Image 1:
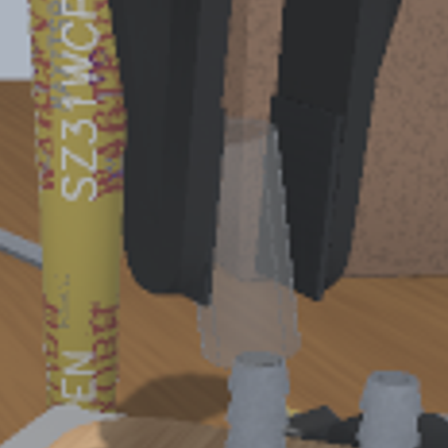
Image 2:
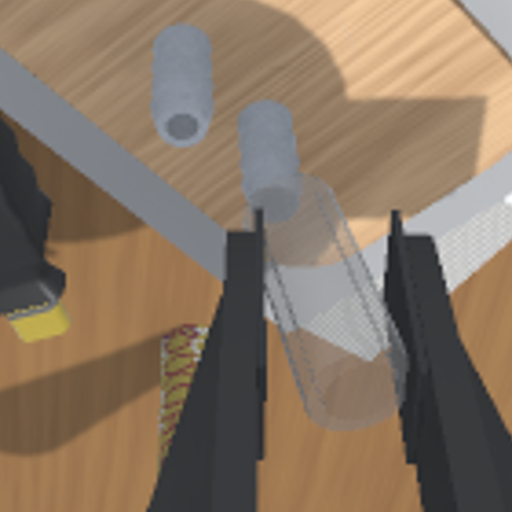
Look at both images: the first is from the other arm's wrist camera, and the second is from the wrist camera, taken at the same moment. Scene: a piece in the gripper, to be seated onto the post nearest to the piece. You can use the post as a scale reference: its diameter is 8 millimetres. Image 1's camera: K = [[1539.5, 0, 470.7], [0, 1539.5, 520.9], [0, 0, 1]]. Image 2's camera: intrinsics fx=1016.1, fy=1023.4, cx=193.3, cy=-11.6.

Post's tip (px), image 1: (260, 358)
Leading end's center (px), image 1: (251, 350)
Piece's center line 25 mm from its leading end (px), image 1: (227, 154)
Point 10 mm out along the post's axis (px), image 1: (263, 281)
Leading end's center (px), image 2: (288, 209)
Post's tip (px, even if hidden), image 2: (274, 205)
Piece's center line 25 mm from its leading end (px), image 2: (352, 371)
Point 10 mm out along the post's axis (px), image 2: (281, 263)
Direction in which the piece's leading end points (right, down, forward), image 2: [-0.19, -0.49, 0.85]
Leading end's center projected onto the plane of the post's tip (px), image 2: (287, 202)
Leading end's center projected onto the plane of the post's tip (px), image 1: (251, 361)

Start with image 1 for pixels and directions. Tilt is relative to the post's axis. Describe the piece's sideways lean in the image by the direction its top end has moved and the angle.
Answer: Left, 9°

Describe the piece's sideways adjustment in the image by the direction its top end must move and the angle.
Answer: Right, 9°

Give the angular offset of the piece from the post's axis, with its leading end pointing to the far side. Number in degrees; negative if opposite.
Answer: 6
